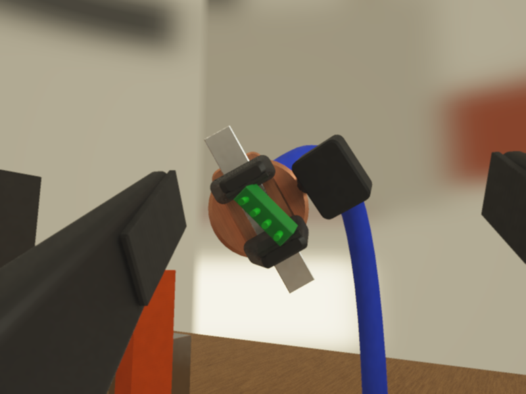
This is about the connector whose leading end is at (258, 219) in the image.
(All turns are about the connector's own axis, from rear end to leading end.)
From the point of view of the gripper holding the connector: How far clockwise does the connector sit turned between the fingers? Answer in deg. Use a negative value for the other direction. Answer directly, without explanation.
16

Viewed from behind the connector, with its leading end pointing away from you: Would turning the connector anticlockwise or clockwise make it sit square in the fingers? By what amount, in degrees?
anticlockwise, 16°

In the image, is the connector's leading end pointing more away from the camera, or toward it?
toward
